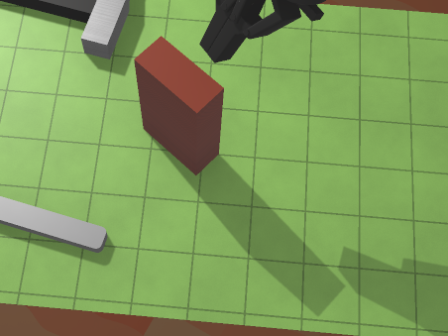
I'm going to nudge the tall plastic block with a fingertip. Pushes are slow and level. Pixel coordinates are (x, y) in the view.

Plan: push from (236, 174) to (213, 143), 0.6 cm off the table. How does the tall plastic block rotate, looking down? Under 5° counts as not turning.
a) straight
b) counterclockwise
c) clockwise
b
